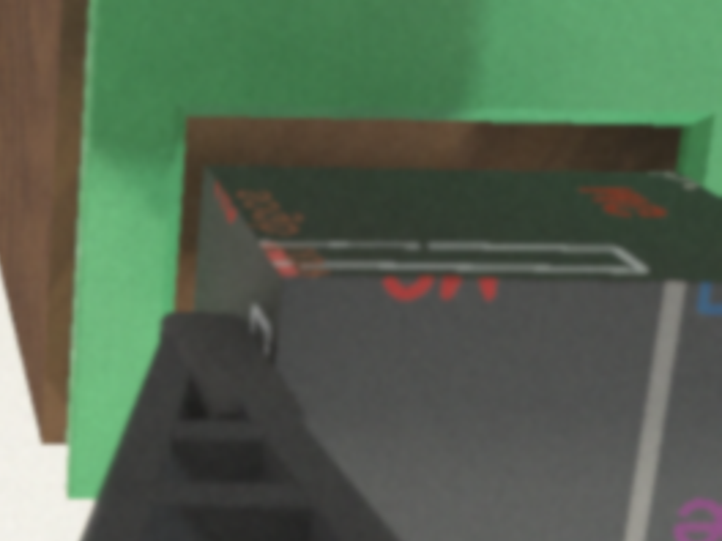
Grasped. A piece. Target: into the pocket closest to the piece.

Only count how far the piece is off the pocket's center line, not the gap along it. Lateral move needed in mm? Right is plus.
4.7 mm

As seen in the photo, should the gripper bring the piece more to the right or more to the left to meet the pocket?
It should bring it more to the right.

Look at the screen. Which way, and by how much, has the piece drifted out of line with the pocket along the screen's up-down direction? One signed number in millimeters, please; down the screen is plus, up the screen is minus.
-2.4 mm
